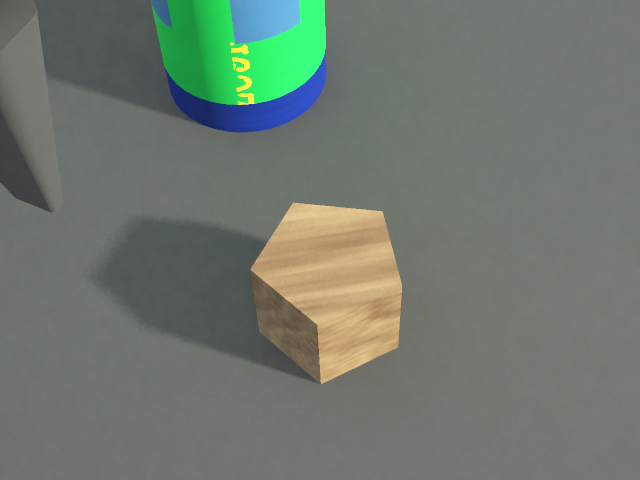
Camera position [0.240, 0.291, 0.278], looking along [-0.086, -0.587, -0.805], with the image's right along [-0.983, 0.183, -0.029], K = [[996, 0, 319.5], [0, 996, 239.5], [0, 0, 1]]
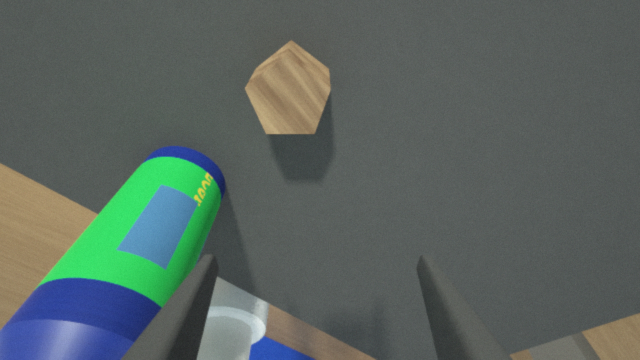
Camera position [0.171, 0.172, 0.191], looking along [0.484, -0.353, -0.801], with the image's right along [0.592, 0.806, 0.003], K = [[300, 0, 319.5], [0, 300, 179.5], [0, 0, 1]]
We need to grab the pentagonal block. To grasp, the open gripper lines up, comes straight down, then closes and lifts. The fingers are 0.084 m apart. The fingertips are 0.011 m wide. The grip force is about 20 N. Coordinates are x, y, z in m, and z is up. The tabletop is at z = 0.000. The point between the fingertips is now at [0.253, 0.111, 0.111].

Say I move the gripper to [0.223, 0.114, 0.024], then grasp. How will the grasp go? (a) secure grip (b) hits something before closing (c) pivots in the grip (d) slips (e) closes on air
a

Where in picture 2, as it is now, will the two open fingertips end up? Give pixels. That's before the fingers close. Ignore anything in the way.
[222, 115] and [363, 115]

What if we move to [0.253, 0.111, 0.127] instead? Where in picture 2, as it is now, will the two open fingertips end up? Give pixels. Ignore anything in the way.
[205, 295] and [429, 296]

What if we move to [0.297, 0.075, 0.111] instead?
[233, 329] and [392, 329]

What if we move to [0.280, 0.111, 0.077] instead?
[270, 235] and [422, 236]

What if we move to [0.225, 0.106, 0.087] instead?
[175, 188] and [365, 188]

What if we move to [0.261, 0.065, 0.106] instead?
[168, 296] and [337, 296]

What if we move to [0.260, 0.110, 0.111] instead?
[227, 270] and [422, 270]

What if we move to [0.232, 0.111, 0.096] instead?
[187, 207] and [387, 207]

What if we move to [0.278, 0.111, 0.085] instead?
[266, 245] and [426, 246]
